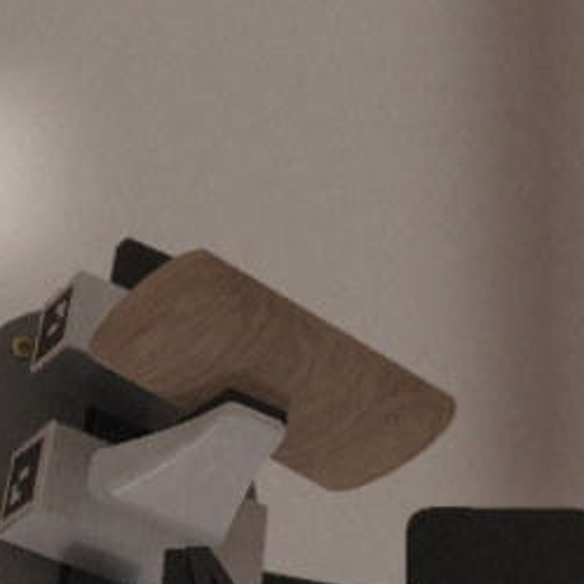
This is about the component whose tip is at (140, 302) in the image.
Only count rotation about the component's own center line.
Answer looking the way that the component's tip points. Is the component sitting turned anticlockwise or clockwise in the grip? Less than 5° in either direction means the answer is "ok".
clockwise
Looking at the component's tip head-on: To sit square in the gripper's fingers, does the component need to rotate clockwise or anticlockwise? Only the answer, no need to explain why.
clockwise
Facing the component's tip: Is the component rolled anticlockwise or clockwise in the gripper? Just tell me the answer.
anticlockwise
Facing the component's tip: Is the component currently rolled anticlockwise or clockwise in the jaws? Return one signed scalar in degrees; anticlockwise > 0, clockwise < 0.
6.7
